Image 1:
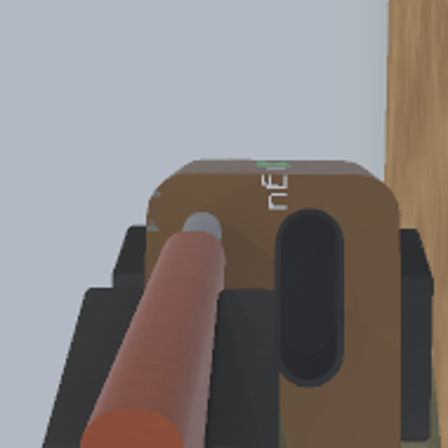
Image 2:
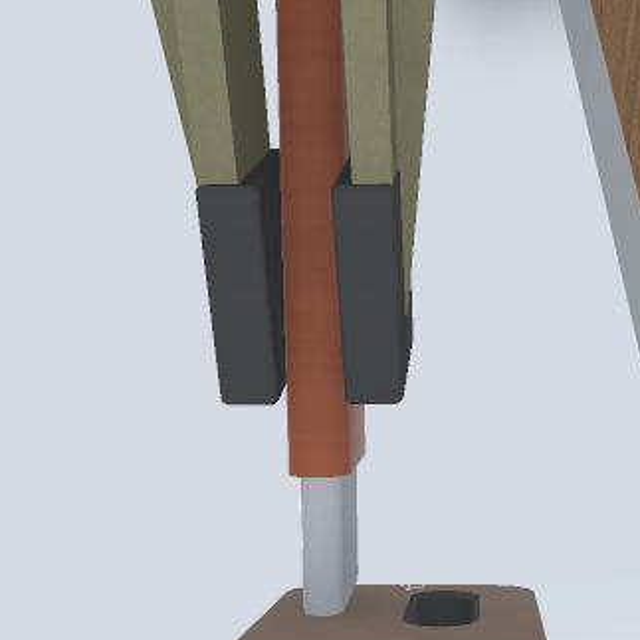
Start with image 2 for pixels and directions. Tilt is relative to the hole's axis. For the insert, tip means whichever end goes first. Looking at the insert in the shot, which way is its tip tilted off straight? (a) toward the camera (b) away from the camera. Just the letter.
b
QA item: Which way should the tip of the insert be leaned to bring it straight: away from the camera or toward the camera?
The tip should be leaned 5.9° toward the camera.
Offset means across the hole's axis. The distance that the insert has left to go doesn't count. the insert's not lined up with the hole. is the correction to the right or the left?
to the right
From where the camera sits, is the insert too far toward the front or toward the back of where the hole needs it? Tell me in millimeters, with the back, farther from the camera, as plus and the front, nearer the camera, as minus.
+3.5 mm
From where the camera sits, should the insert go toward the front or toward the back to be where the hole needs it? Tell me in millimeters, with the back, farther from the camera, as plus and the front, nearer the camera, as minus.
-3.5 mm
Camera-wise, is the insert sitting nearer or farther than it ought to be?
farther
